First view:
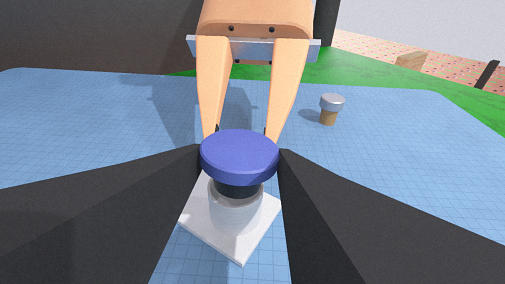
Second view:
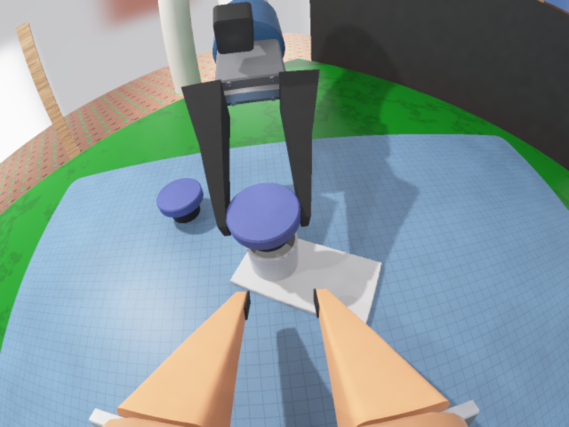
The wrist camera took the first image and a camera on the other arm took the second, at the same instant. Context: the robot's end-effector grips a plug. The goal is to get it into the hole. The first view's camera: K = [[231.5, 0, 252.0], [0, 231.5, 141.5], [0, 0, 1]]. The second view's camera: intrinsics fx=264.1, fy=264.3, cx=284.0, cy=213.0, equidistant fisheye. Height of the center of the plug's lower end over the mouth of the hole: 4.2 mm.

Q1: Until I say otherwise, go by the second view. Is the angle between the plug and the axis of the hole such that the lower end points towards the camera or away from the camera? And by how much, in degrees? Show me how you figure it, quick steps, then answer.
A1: If it were straight, the plug would be seen about 39° from end-on
It's seen about 34° from end-on
Its tail end leans 39 - 34 = 5° towards the camera, so its lower end points away from the camera
Answer: 5° away

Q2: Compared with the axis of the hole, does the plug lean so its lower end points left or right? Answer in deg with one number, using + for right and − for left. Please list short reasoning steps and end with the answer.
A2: Lower end at (268, 232)
20 mm back along its center line: (263, 214)
If it were straight, that would be at (265, 211)
The difference has a component of 2.5 px left
At about 1.72 px/mm, that's 2.5 / 1.72 = 1.5 mm
Its tail end leans asin(1.5 / 20) = 4° that way, so its lower end points right
Answer: 4
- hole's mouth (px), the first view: (235, 185)
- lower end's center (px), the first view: (237, 181)
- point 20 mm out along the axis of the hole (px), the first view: (235, 160)
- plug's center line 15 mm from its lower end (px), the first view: (239, 161)
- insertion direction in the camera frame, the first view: [-0.04, 0.81, 0.59]
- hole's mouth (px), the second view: (271, 238)
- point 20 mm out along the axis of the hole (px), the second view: (267, 217)
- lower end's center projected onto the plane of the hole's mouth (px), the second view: (269, 236)
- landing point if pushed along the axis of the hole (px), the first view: (237, 186)
